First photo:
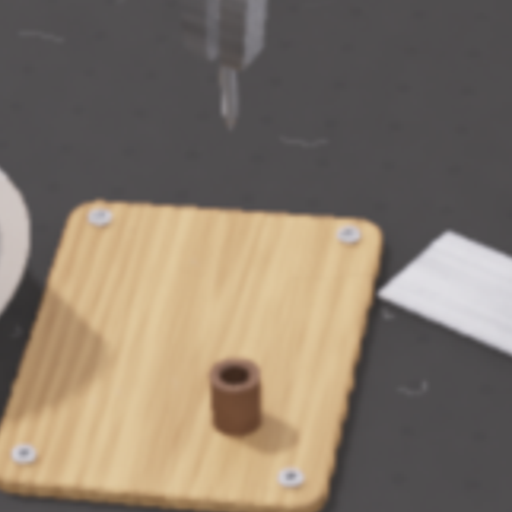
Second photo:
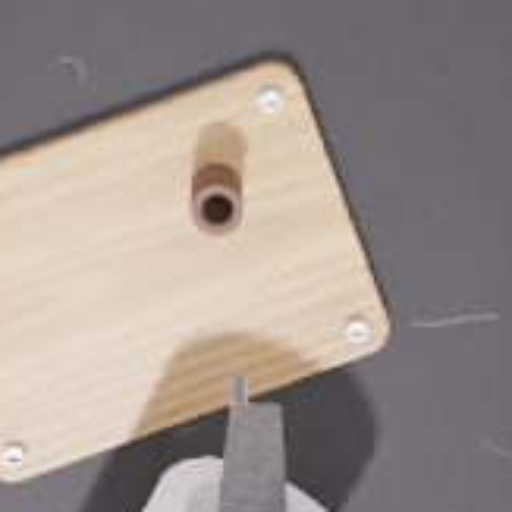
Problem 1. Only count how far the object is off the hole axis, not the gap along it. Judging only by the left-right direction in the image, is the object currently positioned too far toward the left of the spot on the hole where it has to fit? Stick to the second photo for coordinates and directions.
No
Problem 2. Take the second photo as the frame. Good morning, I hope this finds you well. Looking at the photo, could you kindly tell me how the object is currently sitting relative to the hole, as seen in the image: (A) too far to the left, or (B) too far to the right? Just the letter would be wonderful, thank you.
B
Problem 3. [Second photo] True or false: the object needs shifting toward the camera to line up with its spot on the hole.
False
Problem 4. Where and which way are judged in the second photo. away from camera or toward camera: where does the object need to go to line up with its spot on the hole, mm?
away from camera, 2.0 mm
